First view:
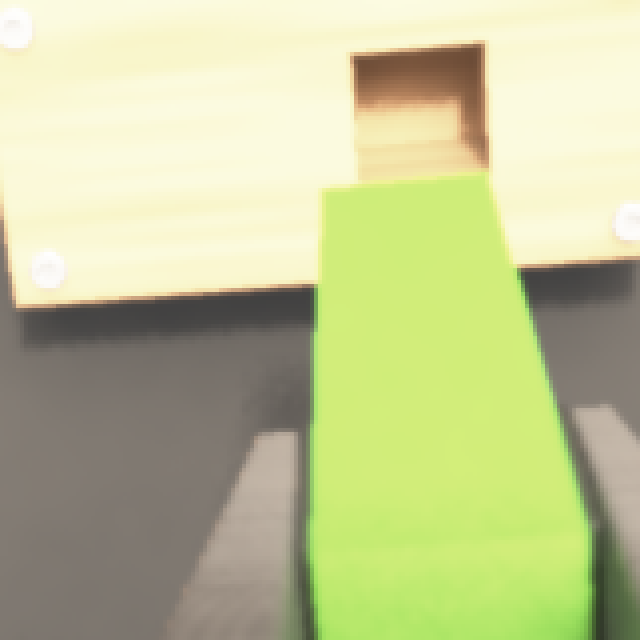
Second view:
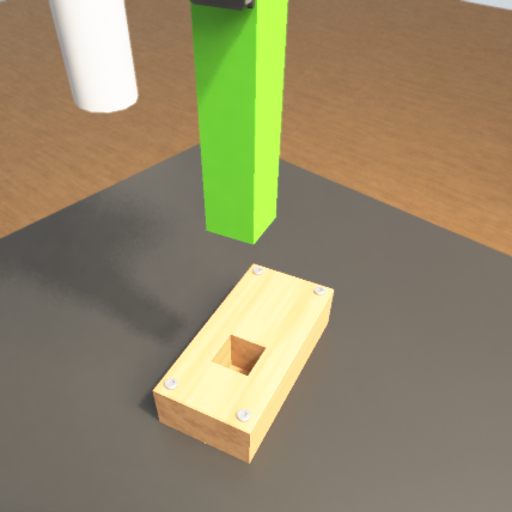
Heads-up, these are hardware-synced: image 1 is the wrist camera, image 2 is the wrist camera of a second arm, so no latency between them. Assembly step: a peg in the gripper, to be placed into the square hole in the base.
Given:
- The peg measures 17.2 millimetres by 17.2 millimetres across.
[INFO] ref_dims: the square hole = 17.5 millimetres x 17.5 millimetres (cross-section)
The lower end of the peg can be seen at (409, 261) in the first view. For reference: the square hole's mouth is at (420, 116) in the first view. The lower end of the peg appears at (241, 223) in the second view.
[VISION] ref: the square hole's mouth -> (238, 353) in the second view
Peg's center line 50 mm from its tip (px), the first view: (430, 444)
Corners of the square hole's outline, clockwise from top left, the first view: (350, 56), (484, 43), (489, 175), (359, 187)
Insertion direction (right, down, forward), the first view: [0.07, -0.43, 0.90]
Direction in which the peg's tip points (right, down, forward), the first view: [0.07, -0.43, 0.90]
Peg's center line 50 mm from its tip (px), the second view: (240, 58)
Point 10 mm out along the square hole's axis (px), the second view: (238, 337)
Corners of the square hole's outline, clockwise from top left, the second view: (230, 333), (265, 346), (247, 375), (210, 360)
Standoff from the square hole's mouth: 63 mm
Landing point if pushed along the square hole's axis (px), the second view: (242, 347)
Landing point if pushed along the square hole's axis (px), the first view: (392, 120)

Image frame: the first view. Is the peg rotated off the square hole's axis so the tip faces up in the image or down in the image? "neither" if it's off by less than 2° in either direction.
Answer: neither

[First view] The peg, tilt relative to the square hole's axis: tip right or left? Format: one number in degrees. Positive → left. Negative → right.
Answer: 0

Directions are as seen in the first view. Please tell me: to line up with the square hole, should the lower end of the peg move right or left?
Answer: Right

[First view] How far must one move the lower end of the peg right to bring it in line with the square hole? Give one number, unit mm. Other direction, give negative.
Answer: 4

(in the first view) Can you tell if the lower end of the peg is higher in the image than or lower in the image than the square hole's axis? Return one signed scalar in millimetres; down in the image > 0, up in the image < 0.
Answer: 1

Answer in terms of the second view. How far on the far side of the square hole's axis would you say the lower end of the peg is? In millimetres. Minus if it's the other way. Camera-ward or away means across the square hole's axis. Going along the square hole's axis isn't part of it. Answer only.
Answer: 3
